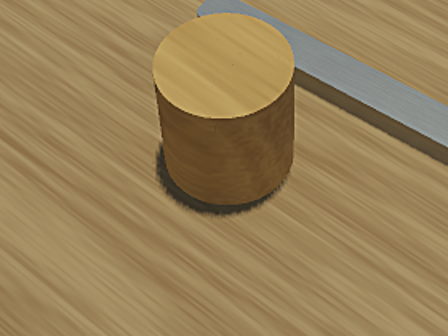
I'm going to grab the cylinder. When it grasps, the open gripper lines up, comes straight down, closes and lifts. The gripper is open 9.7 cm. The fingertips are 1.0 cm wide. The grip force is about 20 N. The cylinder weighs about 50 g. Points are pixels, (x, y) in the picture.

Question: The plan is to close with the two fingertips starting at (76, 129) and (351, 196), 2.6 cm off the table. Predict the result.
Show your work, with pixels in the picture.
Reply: Way in: clear.
The fingers overlap it by 2.2 cm from their tips.
They meet a corner or a slope.
That's too steep for friction to hold.
Answer: It slips out as the fingers close.
